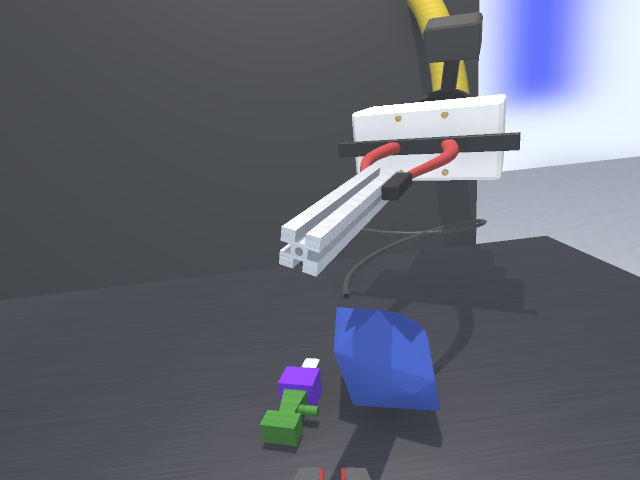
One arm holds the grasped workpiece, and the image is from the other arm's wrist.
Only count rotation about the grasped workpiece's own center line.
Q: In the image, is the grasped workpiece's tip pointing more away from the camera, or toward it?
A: toward
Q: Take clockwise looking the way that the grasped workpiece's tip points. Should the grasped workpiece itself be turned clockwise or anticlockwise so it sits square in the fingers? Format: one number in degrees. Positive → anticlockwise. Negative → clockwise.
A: -14
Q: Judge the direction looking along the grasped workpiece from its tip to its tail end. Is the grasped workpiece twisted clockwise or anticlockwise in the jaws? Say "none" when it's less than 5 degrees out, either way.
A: clockwise
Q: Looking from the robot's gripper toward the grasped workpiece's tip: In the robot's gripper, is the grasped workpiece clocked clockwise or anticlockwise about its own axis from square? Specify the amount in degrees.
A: 14 degrees anticlockwise
